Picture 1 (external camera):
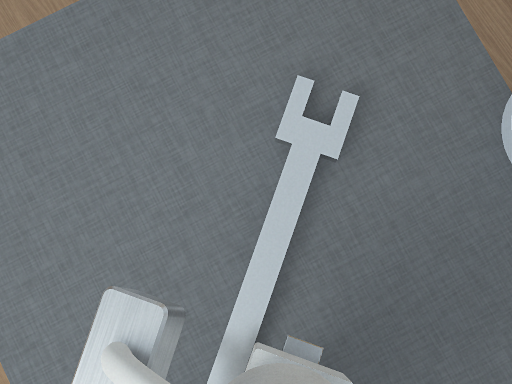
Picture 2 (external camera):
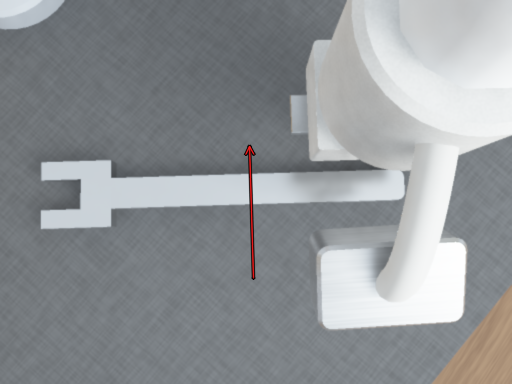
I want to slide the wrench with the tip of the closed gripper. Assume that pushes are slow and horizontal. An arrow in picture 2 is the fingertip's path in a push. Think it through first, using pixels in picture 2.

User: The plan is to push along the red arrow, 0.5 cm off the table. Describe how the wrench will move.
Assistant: Center of mass: (207, 191)
Path: (253, 278) to (249, 146)
Looking along the push, its line passes 2.9 cm right of the center of mass.
Pushing on the right turns it counterclockwise.
Answer: It slides, and turns counterclockwise by about 25° (seen from above).
